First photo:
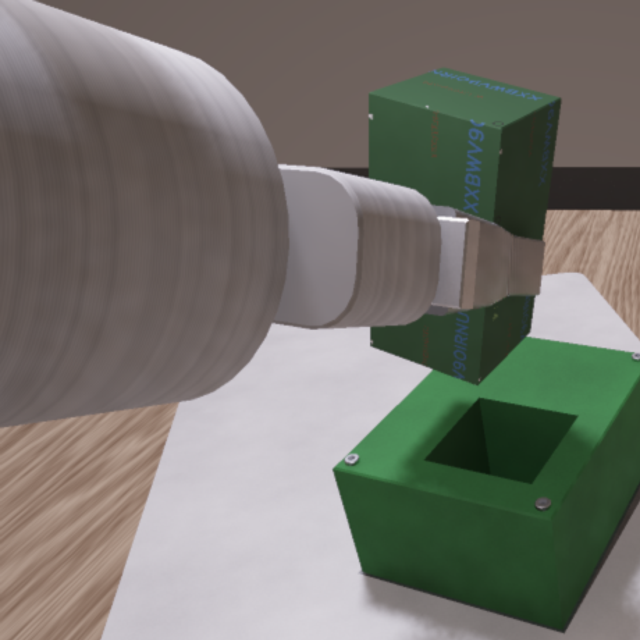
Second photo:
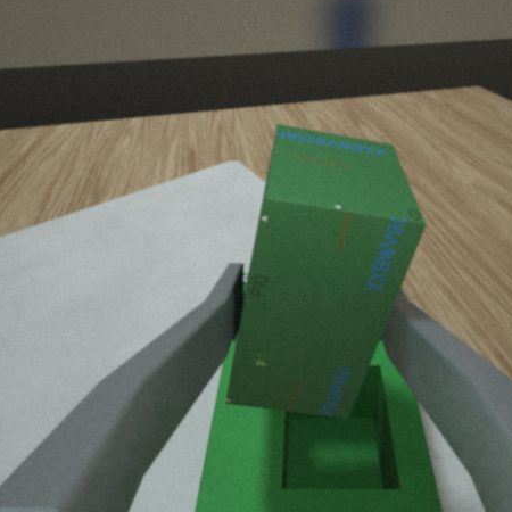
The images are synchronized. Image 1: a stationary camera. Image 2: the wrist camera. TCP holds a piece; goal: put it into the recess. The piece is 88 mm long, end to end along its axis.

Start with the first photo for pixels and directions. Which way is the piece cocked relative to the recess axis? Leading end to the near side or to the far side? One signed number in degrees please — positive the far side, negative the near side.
4
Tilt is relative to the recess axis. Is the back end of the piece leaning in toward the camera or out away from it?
toward
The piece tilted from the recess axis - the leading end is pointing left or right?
Left
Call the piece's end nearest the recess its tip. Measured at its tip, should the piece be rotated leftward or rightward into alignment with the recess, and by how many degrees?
Rightward, 11°
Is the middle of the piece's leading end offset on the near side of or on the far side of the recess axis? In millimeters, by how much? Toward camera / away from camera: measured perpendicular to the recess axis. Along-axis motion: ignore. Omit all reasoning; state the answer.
16.1 mm to the far side
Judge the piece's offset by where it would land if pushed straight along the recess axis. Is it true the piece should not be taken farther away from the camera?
Yes
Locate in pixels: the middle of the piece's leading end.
(453, 339)
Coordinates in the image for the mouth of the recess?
(503, 437)
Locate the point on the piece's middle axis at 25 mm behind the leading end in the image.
(457, 279)
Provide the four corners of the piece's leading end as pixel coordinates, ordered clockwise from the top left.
(370, 347), (432, 299), (530, 333), (477, 386)
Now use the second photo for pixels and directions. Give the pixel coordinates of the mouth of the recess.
(337, 419)
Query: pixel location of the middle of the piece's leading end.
(289, 351)
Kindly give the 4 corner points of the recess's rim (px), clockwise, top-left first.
(287, 365), (380, 365), (400, 489), (281, 489)
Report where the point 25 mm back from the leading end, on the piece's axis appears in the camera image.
(301, 307)
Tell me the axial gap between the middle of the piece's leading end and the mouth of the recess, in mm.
35.8
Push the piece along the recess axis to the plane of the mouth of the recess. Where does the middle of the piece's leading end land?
(291, 402)
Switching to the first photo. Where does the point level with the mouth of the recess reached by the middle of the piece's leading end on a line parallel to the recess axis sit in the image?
(466, 419)
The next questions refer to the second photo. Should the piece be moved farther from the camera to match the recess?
No
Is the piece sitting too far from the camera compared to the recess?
Yes
